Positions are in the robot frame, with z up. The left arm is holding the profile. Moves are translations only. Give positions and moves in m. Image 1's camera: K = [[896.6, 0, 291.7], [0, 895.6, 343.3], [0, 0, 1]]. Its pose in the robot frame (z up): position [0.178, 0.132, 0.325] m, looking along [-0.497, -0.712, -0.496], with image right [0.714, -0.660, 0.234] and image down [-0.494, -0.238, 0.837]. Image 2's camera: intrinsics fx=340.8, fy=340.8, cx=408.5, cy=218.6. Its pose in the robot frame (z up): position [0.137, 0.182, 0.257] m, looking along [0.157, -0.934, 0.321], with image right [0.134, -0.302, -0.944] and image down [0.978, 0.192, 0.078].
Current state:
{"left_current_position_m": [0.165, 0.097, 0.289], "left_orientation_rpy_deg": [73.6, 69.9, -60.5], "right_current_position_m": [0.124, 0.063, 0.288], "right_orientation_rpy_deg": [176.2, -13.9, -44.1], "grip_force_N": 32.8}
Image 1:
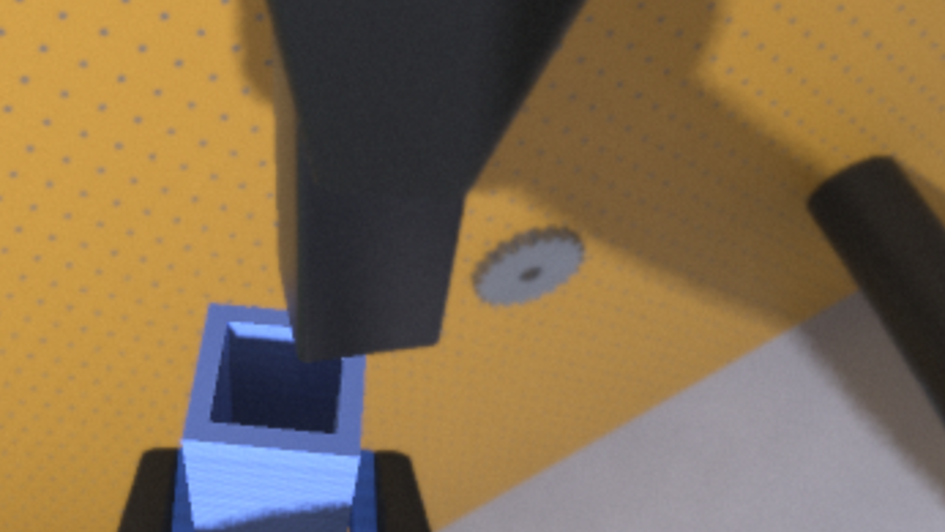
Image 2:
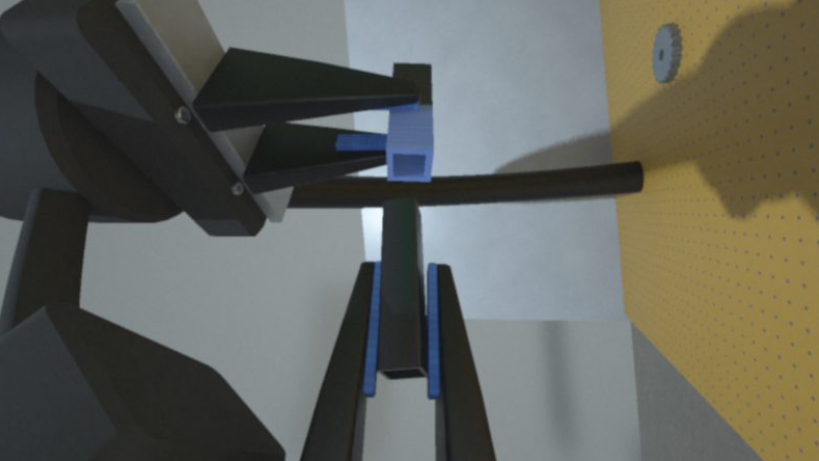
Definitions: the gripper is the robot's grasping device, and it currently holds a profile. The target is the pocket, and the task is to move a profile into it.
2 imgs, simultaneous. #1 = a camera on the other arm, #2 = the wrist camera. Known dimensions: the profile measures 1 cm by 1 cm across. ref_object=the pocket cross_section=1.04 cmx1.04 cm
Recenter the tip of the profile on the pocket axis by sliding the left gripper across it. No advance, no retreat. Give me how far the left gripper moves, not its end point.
[-0.003, 0.003, -0.003]
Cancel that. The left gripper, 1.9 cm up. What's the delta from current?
[0.000, 0.000, 0.019]
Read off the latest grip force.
32.8 N
